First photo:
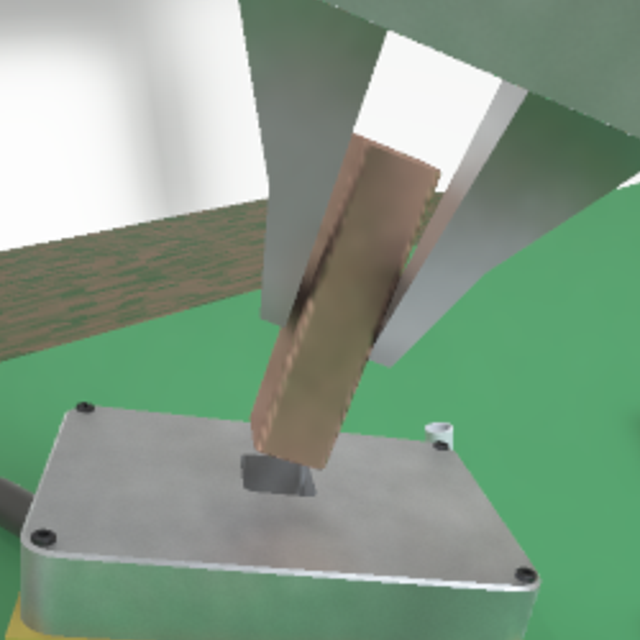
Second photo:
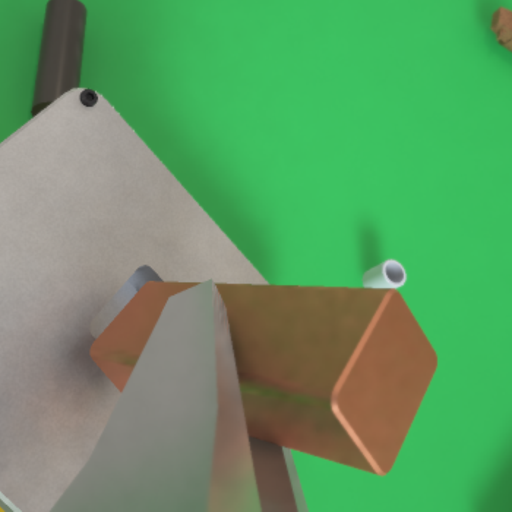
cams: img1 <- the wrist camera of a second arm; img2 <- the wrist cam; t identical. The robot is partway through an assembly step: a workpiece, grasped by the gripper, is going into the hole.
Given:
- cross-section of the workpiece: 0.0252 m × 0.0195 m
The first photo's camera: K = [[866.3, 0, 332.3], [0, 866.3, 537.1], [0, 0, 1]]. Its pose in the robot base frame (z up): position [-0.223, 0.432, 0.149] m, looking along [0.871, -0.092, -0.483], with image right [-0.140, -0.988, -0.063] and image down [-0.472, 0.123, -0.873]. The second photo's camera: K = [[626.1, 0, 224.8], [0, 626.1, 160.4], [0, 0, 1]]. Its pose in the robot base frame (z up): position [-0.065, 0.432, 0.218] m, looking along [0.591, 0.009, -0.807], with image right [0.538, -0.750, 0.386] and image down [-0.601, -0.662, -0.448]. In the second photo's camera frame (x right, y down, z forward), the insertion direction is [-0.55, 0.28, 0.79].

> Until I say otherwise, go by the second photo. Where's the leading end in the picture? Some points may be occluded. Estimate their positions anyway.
[140, 339]
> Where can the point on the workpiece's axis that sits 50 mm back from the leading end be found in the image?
[280, 361]
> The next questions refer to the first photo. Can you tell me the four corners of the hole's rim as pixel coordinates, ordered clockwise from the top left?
[239, 453], [307, 460], [318, 497], [243, 490]
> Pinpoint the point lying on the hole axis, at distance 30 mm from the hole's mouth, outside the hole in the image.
[292, 371]
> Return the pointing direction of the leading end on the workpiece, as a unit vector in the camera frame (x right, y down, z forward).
[-0.35, 0.84, 0.42]
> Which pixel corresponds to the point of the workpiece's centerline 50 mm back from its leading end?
[353, 259]
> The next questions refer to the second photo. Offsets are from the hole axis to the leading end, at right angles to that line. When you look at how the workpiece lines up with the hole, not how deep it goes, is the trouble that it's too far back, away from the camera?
No
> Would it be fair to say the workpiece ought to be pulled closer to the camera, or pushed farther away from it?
pushed
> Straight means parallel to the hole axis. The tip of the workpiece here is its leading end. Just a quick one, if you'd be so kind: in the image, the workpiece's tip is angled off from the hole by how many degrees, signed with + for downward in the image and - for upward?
-9°
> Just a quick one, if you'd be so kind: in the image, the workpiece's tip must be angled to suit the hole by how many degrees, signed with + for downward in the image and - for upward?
+9°
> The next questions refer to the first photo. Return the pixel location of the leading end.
[285, 443]
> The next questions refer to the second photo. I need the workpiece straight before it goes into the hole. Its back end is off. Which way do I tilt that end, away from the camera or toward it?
Toward the camera.
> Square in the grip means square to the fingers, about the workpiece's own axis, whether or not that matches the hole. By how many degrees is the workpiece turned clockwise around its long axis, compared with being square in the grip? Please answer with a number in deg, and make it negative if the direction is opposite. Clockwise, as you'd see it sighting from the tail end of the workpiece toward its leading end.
-10
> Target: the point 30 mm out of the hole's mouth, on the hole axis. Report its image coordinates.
[194, 307]
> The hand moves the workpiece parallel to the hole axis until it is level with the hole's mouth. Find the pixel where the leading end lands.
[119, 342]
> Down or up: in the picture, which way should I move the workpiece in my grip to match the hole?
up
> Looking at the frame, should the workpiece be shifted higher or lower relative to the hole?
Higher
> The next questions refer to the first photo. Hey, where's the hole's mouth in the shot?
[277, 474]
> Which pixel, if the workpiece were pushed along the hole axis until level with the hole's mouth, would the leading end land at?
[279, 488]
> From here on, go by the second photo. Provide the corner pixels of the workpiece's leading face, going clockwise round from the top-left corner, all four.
[149, 280], [187, 328], [131, 401], [87, 351]
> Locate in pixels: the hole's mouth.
[140, 318]
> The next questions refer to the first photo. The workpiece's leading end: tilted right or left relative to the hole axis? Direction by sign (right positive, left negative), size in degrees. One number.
-11
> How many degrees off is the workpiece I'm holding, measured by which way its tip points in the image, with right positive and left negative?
-11°
